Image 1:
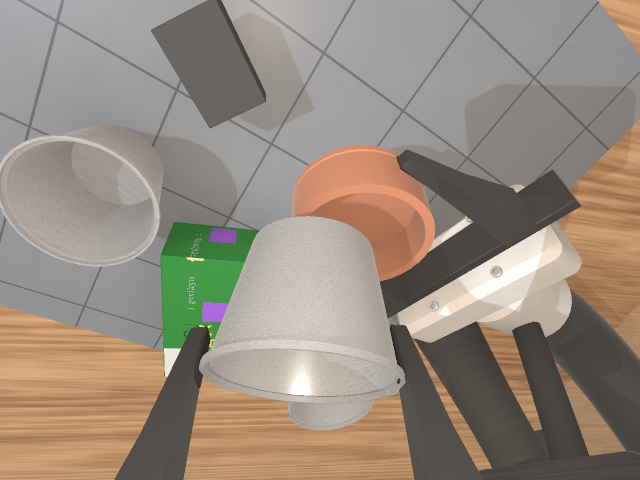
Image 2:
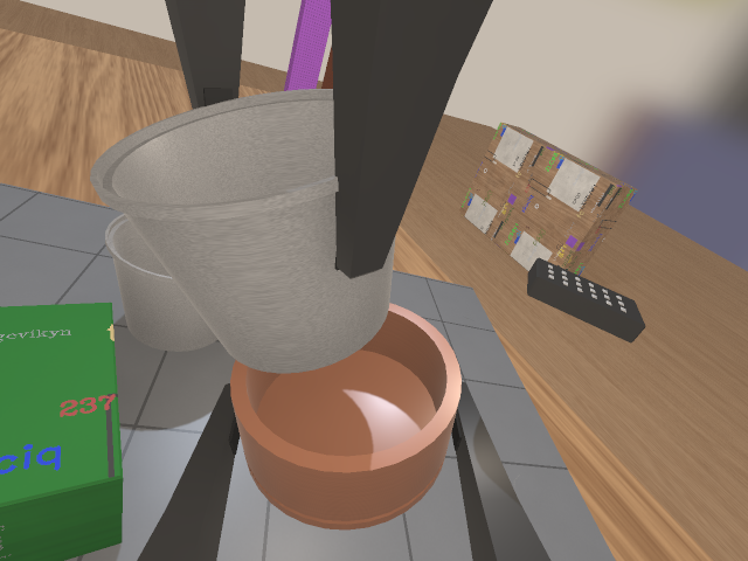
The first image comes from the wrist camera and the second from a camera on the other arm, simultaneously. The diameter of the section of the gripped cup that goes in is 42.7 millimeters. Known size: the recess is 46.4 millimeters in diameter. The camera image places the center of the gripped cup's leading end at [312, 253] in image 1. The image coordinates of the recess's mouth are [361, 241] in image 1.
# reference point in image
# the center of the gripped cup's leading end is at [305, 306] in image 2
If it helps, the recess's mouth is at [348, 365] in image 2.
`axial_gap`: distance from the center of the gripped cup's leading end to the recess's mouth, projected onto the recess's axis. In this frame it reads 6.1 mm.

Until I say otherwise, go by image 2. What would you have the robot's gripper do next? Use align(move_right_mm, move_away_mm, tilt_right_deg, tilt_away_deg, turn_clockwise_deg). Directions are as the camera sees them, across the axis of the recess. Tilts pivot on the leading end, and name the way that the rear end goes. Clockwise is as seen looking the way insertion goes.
align(9.9, -15.1, 9, 2, 0)
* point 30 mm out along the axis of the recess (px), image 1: [369, 311]
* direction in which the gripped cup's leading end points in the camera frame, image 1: [0.05, -0.82, 0.57]
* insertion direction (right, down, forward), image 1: [0.00, -0.73, 0.68]
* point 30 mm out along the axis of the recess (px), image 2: [349, 257]
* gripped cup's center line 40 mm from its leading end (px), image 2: [263, 152]
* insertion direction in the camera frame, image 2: [-0.05, 0.81, 0.58]
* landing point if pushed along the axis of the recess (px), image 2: [306, 324]
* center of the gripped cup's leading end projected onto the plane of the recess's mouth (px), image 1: [312, 241]
